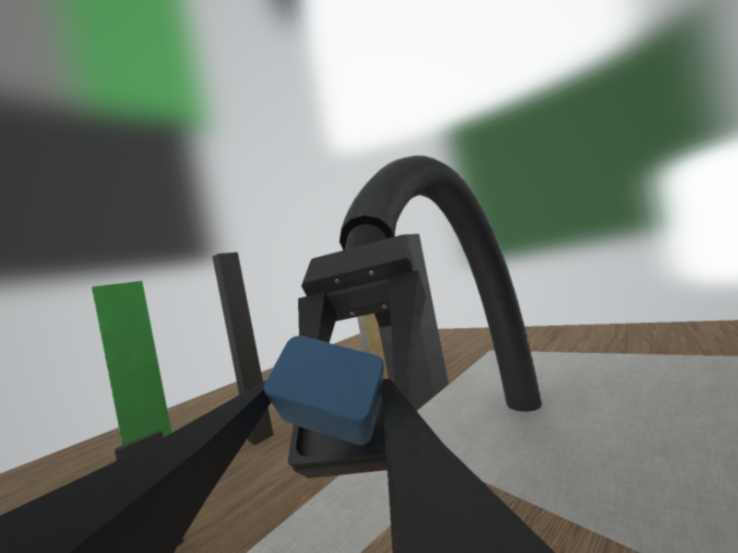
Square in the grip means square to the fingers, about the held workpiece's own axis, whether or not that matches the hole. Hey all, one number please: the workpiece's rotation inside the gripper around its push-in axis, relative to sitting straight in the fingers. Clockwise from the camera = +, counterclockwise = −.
16°
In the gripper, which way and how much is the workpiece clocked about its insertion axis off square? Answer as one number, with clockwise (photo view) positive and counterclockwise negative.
16°
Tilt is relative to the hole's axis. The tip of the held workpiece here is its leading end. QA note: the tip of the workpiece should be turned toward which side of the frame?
Right
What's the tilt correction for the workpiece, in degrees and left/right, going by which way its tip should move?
17° right
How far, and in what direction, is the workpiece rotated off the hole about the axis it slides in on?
17 degrees clockwise
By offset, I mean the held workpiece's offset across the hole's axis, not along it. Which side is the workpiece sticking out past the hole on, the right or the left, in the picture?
right
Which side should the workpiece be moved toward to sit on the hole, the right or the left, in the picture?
left
